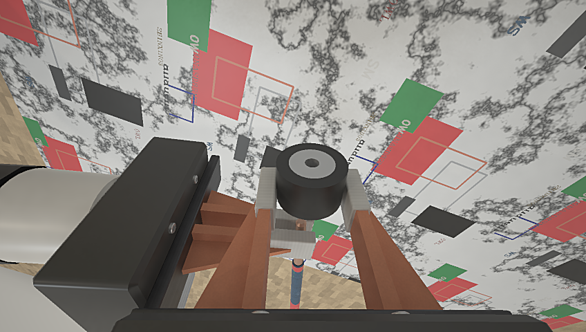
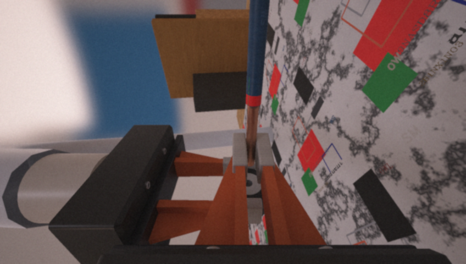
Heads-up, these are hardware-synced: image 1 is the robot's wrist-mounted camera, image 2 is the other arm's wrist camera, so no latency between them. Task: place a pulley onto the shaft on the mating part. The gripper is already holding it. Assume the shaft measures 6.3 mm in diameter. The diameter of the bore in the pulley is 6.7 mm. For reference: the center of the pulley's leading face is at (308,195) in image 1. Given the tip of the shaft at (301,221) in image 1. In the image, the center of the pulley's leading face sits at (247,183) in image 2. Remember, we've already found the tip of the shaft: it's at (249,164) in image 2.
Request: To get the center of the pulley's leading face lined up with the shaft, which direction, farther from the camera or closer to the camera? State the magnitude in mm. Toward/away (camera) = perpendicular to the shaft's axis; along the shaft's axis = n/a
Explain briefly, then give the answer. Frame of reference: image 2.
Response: Image 2: leading end at (247,183), shaft at (249,164)
Image 1: leading end at (308,195), shaft at (301,221)
Let g be the gap along the axis, d the offset away from image 2's camera, and s the offset to the right in image 2
s ≈ -0.4 mm
In image 2 it looks 13.7 mm out along the axis: 0.74 g - 0.67 d = 13.7
In image 1 it looks 2.9 mm across the axis (right is positive): 0.98 d - 0.2 s = 2.9
Solving: g = 21.1 mm, d = 2.9 mm
=> 2.9 mm closer
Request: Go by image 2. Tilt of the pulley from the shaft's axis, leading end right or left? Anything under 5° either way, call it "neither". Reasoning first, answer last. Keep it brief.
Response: Leading end at (247,183)
10 mm back along its center line: (247,192)
If it were straight, that would be at (247,192)
The difference has a component of 0.0 px left
At about 1.3 px/mm, that's 0.0 / 1.3 = 0.0 mm
Its tail end leans asin(0.0 / 10) = 0° that way
=> neither
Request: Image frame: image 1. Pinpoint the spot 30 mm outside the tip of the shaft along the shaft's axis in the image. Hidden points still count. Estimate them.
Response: (304,182)
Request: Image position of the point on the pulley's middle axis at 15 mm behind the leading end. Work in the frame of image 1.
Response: (311,173)
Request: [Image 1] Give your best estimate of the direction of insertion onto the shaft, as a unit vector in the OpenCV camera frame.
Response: [-0.03, 0.78, 0.63]
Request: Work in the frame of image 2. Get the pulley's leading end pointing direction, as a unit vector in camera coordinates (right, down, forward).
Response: [0.00, -0.84, -0.54]
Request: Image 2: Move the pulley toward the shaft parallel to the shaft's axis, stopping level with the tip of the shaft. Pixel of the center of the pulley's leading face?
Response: (249,161)
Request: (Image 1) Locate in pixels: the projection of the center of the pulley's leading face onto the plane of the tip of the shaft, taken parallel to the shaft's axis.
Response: (306,221)
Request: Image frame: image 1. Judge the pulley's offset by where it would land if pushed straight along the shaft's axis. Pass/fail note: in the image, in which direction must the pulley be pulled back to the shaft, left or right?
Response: Left
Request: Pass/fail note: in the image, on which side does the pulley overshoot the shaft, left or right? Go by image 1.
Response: Right
